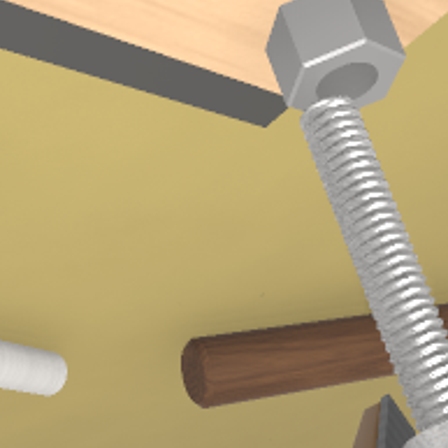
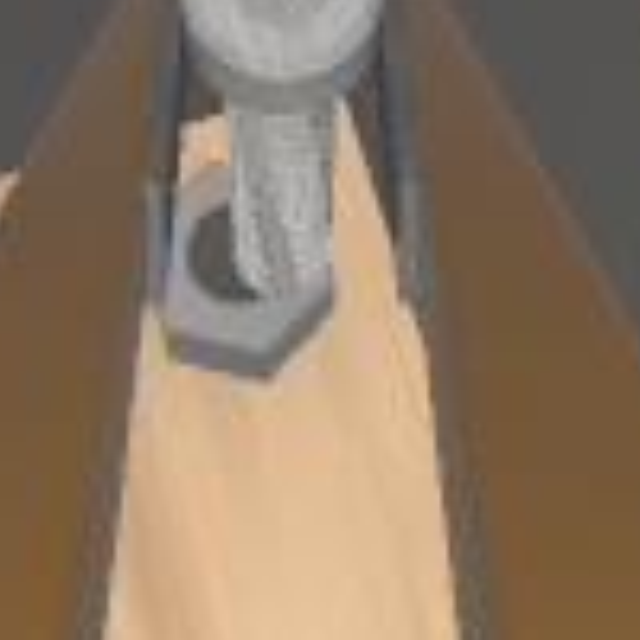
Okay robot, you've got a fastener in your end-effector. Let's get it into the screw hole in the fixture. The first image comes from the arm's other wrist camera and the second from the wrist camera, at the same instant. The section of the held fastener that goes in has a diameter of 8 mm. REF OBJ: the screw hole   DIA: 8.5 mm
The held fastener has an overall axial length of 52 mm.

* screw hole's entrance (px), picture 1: (347, 83)
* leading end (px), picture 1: (327, 112)
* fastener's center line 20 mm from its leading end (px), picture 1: (380, 248)
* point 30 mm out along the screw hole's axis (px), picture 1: (428, 288)
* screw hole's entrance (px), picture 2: (237, 252)
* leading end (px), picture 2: (281, 250)
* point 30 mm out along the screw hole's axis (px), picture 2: (230, 115)
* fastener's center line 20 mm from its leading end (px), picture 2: (281, 162)
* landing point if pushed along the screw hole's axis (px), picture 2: (281, 261)
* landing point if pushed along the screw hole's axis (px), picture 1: (320, 95)
